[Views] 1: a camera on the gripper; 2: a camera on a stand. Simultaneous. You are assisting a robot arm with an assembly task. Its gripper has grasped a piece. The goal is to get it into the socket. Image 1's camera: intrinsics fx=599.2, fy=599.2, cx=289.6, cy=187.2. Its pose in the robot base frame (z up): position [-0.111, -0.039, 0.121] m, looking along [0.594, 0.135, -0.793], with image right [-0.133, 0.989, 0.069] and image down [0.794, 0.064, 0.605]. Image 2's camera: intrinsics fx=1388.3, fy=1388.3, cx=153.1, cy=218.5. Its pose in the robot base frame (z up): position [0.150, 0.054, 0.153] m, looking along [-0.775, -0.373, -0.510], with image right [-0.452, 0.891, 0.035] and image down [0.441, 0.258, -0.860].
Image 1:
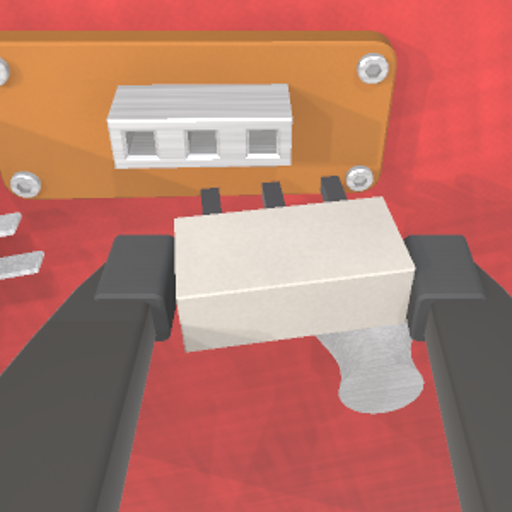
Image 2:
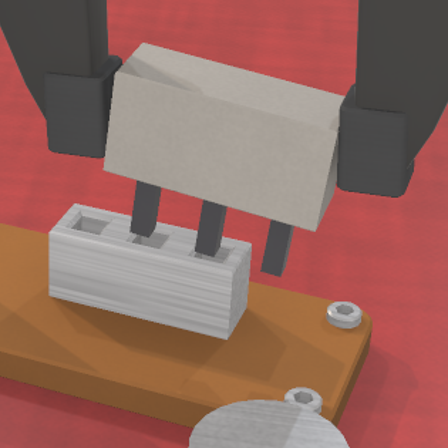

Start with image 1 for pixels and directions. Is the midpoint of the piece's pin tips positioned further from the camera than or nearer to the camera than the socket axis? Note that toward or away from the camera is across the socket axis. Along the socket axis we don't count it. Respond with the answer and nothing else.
further
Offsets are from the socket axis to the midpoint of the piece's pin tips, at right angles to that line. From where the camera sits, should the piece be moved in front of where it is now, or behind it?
in front
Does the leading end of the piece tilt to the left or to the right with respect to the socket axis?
left
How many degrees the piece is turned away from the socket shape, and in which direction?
2° counterclockwise
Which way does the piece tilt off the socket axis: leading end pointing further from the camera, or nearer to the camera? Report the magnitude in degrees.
0°
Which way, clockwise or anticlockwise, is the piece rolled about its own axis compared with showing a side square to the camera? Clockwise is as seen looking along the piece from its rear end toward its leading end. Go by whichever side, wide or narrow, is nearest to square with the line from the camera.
clockwise
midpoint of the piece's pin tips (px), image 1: (270, 189)
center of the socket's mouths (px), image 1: (202, 144)
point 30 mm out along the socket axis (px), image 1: (193, 248)
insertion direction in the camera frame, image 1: [-0.07, -0.60, 0.79]
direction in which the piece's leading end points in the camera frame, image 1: [-0.16, -0.60, 0.78]
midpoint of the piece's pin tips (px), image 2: (207, 249)
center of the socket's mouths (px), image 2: (150, 236)
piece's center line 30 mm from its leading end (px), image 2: (233, 97)
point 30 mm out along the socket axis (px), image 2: (156, 87)
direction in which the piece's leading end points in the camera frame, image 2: [-0.12, 0.83, 0.54]
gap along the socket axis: 4.9 mm
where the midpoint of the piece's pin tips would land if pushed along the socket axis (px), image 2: (205, 273)
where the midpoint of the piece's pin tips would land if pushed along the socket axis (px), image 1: (269, 174)
